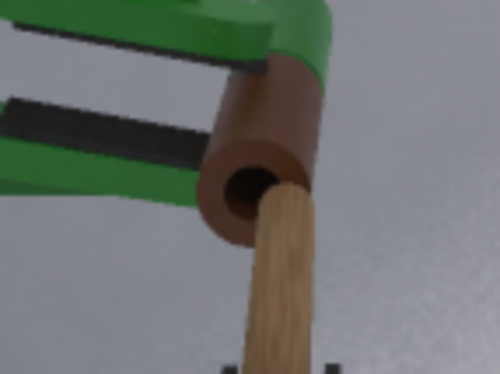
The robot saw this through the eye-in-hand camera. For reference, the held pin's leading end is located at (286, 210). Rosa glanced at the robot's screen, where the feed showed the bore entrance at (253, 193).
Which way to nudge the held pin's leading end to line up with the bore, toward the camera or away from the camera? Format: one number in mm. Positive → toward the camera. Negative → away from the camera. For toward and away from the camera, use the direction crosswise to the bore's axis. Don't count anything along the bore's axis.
0.5

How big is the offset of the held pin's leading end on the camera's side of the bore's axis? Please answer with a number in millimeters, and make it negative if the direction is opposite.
-0.5

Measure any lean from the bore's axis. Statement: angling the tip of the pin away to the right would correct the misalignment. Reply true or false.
true

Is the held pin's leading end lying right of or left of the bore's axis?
Right
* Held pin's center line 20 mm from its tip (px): (281, 294)
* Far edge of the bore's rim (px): (248, 221)
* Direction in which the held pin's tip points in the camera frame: [-0.07, -0.21, 0.98]
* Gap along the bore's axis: 1.3 mm
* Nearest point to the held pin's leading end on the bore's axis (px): (252, 198)
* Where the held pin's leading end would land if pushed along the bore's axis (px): (287, 205)
